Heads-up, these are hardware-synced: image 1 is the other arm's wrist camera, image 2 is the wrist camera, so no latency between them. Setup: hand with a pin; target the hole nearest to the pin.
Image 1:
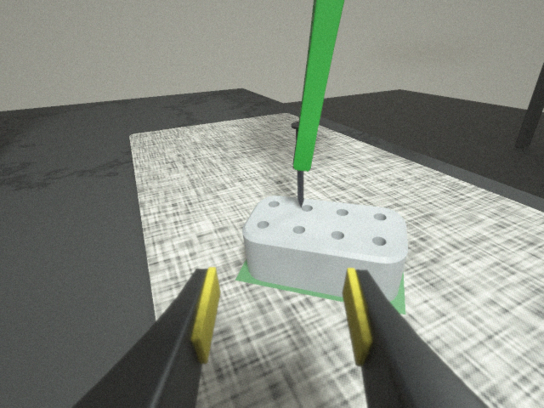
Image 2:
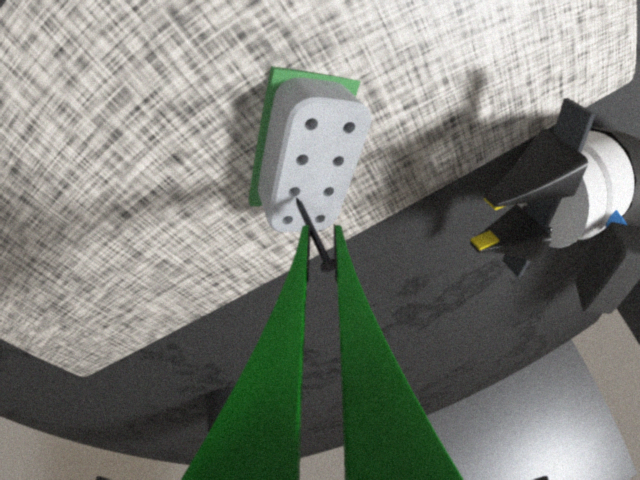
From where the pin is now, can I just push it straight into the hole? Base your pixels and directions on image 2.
No. Shift the pin 3.3 mm towards the camera. Then guide it straight in.
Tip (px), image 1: (301, 207)
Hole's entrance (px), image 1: (306, 208)
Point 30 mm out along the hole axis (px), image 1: (306, 158)
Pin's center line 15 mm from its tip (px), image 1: (300, 183)
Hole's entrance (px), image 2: (294, 191)
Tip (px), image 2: (296, 197)
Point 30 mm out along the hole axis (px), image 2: (312, 233)
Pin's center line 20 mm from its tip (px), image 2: (309, 224)
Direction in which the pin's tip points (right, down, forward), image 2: [-0.34, -0.70, 0.64]
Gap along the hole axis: 1.0 mm
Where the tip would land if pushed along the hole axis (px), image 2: (296, 196)
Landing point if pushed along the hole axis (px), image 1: (301, 209)
